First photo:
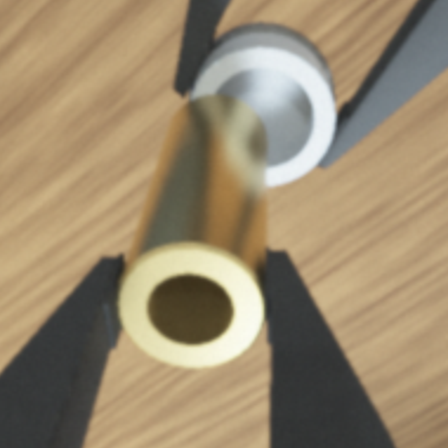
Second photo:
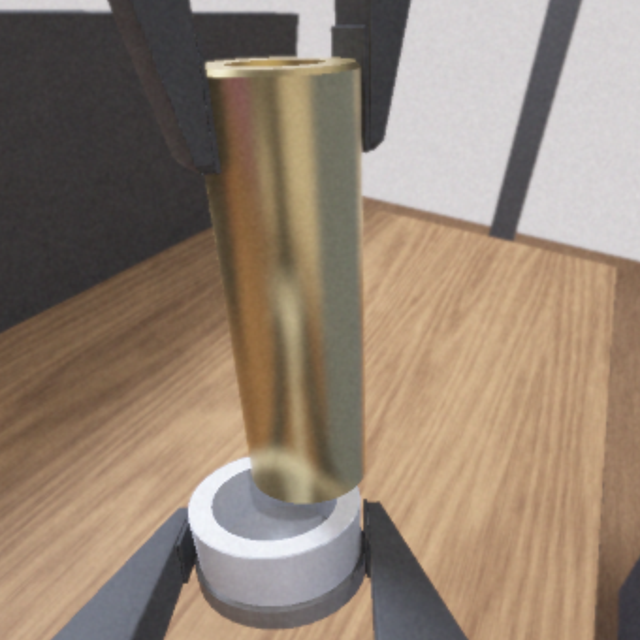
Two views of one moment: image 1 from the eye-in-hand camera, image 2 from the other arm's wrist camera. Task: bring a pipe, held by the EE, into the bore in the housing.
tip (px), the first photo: [217, 143]
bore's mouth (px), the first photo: [261, 120]
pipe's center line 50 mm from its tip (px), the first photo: [205, 219]
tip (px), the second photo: [309, 468]
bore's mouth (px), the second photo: [274, 499]
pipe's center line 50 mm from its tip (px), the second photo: [293, 284]
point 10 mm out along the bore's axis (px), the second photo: [270, 467]
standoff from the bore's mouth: 0.2 mm
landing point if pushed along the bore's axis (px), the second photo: [309, 468]
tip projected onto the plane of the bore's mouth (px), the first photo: [217, 143]
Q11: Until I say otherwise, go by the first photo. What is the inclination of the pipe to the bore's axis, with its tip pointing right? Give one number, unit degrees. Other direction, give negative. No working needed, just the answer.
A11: 0
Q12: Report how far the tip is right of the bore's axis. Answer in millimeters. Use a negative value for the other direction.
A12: -12.7
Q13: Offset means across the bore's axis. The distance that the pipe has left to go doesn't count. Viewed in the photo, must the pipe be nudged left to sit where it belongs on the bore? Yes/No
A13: No
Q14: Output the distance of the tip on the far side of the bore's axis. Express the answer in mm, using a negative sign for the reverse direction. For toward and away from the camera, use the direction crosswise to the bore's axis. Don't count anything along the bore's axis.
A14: +8.9
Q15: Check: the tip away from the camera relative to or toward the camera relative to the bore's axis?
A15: away
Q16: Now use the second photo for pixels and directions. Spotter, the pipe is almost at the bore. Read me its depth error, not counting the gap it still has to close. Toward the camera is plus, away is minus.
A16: -12.0 mm
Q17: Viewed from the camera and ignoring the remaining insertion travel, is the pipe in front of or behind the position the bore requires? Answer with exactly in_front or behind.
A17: behind
